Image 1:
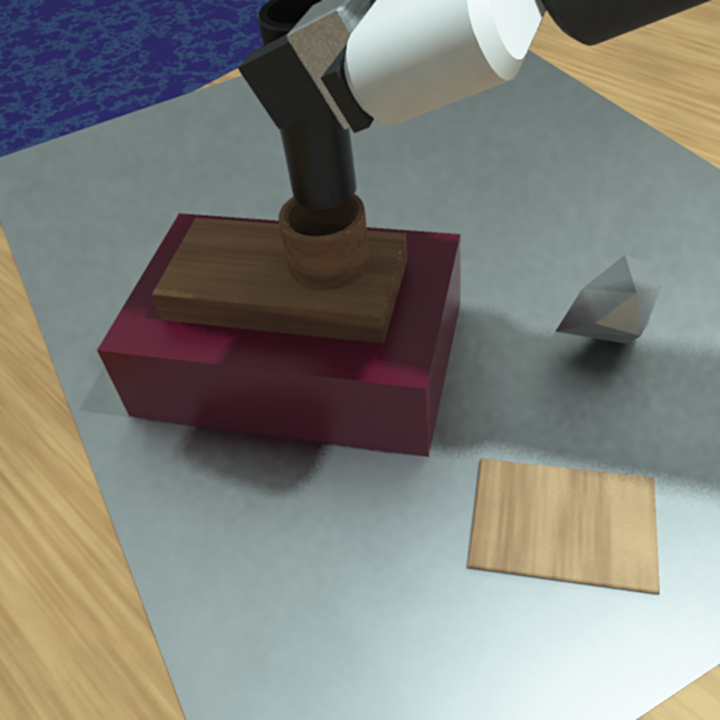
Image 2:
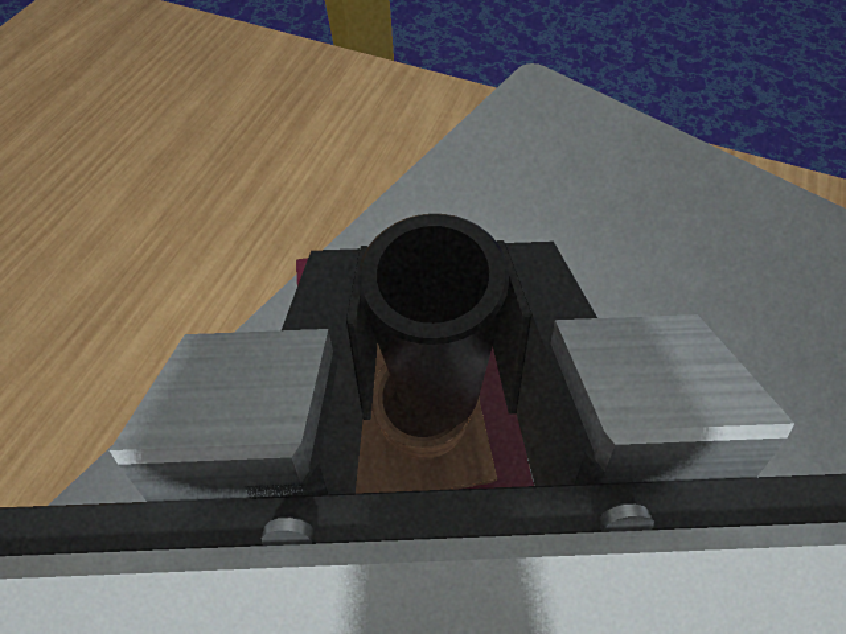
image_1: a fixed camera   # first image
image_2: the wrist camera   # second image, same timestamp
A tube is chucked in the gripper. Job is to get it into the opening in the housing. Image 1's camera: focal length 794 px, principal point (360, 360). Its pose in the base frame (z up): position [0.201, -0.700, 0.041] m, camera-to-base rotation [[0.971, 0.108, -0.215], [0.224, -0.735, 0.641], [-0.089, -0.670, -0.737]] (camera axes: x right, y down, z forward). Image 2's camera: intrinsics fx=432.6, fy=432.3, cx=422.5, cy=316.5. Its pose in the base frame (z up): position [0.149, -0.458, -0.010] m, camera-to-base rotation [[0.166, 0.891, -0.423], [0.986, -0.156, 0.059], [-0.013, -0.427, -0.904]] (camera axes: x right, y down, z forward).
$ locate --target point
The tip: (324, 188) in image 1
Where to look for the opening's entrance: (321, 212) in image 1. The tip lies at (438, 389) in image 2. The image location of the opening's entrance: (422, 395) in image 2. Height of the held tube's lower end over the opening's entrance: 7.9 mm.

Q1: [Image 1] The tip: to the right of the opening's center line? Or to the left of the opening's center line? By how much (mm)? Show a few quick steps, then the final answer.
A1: Tip at (324, 188), opening at (321, 212)
Gap along the axis ≈ 7.9 mm
Pushed straight in, it lands at (326, 204)
Its miss has a component of 6.7 px to the right
Scale that way ≈ 2.46 px/mm
Offset = 6.7 / 2.46 = 2.7 mm
So: 2.7 mm right
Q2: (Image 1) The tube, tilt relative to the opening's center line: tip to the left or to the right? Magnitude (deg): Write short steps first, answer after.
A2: Tip at (324, 188)
50 mm back along its center line: (305, 74)
If it were straight, that would be at (307, 71)
The difference has a component of 1.8 px to the left
At about 2.82 px/mm, that's 1.8 / 2.82 = 0.6 mm
Its back end leans asin(0.6 / 50) = 1° that way, so its tip points to the right
So: 1° right
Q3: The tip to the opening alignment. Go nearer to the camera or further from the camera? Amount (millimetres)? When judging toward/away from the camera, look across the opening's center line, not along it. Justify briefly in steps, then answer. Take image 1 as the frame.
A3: Image 1: tip at (324, 188), opening at (321, 212)
Image 2: tip at (438, 389), opening at (422, 395)
Let g be the gap along the axis, d the offset away from image 1's camera, and s the offset to the right in image 1
s ≈ 2.7 mm
In image 1 it looks 9.0 mm out along the axis: 0.8 g + 0.6 d = 9.0
In image 2 it looks 5.3 mm across the axis (right is positive): 0.89 d + 0.45 s = 5.3
Solving: g = 7.8 mm, d = 4.6 mm
So: 4.6 mm nearer
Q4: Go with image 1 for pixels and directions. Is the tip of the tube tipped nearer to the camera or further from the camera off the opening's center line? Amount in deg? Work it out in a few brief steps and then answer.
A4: If it were straight, the tube would be seen about 55° from end-on
It's seen about 53° from end-on
Its back end leans 55 - 53 = 2° nearer to the camera, so its tip points further from the camera
So: 2° further
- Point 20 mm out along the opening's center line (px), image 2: (421, 377)
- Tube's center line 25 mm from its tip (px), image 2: (437, 363)
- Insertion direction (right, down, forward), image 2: [0.01, 0.43, 0.90]
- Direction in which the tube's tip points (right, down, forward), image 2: [0.05, 0.42, 0.90]
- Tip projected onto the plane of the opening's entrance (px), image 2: (438, 395)
